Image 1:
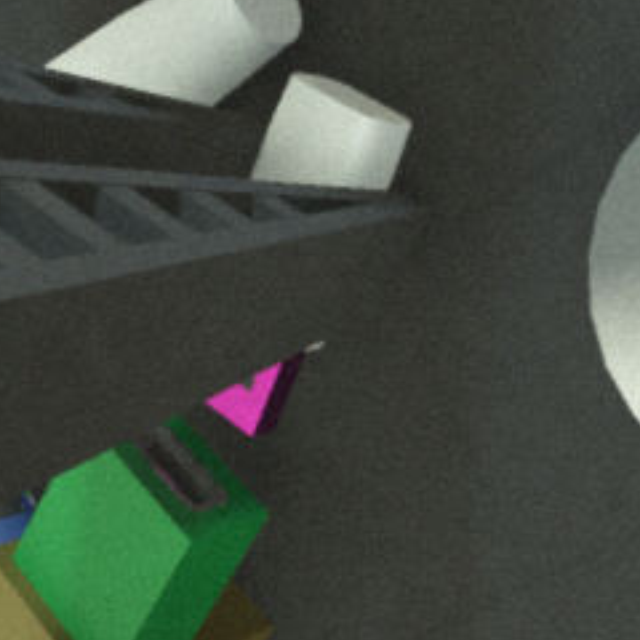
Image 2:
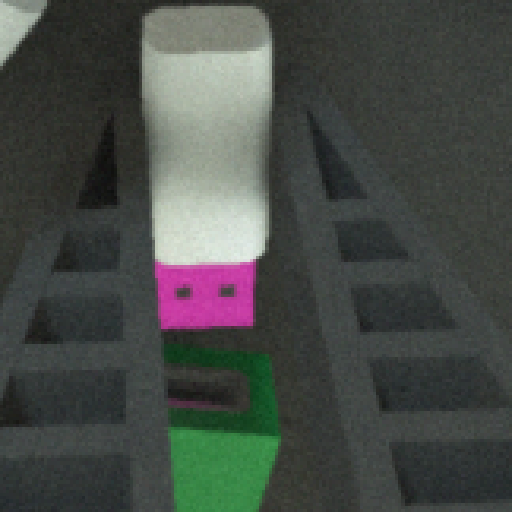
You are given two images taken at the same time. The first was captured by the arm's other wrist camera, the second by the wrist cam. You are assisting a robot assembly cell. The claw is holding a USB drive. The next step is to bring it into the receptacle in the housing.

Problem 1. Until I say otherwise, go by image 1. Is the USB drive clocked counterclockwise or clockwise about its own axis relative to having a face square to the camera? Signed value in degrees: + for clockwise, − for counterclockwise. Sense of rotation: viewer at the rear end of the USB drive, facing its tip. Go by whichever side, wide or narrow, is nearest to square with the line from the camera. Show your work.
Across its tip, its midline runs from (194, 384) to (262, 435)
Square to the camera, that would run from (181, 391) to (274, 426)
So it's rolled about 34° clockwise
Answer: 34
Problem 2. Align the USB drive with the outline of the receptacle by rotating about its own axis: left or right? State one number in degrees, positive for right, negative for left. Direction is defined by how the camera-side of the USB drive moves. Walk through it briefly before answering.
Across its tip, its midline runs from (194, 384) to (262, 435)
Matched to the receptacle, that would run from (194, 384) to (262, 435)
So it's rolled about 0°
Answer: 0
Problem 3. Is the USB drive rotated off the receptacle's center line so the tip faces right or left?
Right
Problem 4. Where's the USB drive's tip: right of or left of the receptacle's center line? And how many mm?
1.9 mm right
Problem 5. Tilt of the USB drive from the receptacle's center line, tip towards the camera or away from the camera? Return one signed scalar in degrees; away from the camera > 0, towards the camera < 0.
-8
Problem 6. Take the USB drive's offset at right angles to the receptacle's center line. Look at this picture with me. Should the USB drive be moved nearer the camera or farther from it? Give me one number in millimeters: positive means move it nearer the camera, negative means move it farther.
+3.2 mm
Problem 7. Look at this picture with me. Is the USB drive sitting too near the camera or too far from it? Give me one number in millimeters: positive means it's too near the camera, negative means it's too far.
-3.2 mm
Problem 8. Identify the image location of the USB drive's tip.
(228, 409)
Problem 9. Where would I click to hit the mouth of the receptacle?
(177, 466)
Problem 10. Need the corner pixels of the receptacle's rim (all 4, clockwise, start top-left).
(131, 435), (161, 427), (223, 497), (194, 506)
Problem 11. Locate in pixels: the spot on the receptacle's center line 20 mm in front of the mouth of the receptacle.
(248, 340)
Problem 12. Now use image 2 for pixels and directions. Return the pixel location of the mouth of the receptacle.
(191, 386)
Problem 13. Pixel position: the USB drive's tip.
(203, 315)
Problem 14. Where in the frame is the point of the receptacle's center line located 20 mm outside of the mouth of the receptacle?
(223, 266)
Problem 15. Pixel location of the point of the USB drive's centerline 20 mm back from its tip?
(204, 184)
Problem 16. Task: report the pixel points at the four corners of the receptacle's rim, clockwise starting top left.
(141, 366), (239, 375), (243, 406), (142, 397)
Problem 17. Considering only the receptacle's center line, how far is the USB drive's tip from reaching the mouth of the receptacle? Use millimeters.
8.5 mm
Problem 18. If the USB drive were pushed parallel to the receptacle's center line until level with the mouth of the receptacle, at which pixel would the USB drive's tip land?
(190, 364)
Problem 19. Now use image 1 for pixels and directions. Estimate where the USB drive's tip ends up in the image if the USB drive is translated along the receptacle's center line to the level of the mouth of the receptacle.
(199, 460)
